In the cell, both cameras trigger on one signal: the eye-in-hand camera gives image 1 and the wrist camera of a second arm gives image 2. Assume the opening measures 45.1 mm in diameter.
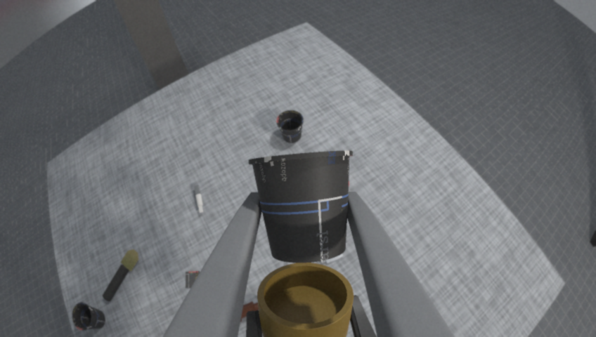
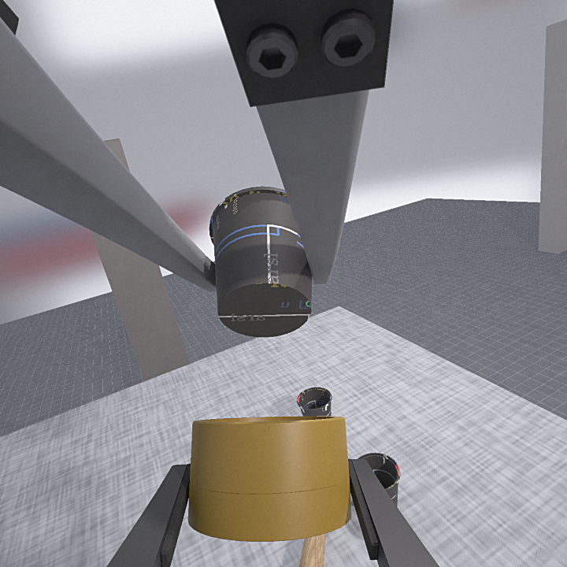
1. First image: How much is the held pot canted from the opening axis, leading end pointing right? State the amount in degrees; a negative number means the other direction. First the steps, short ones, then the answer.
Leading end at (308, 251)
30 mm back along its center line: (302, 184)
If it were straight, that would be at (309, 191)
The difference has a component of 7.2 px left
At about 2.4 px/mm, that's 7.2 / 2.4 = 3.0 mm
Its rear end leans asin(3.0 / 30) = 6° that way, so its leading end points right
So: 6

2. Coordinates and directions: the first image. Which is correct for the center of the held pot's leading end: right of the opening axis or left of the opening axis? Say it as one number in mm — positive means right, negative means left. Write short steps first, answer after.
Leading end at (308, 251), opening at (305, 292)
Gap along the axis ≈ 35.7 mm
Pushed straight in, it lands at (307, 304)
Its miss has a component of 2.0 px right
Scale that way ≈ 1.9 px/mm
Offset = 2.0 / 1.9 = 1.1 mm
So: 1.1

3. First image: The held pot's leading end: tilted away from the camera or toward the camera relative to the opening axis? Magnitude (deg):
21° toward

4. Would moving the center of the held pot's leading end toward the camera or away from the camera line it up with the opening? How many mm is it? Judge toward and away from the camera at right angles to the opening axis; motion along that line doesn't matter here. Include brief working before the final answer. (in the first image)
The first image: leading end at (308, 251), opening at (305, 292)
The second image: leading end at (264, 312), opening at (269, 418)
Let g be the gap along the axis, d the offset away from the first image's camera, and s the offset to the right in the first image
s ≈ 1.0 mm
In the first image it looks 18.5 mm out along the axis: 0.7 g + 0.71 d = 18.5
In the second image it looks 35.4 mm out along the axis: 1.0 g + 0.03 d - 0.01 s = 35.4
Solving: g = 35.7 mm, d = -9.1 mm
So: 9.1 mm away
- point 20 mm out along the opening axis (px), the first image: (306, 264)
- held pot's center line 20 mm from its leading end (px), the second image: (264, 270)
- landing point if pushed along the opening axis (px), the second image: (265, 419)
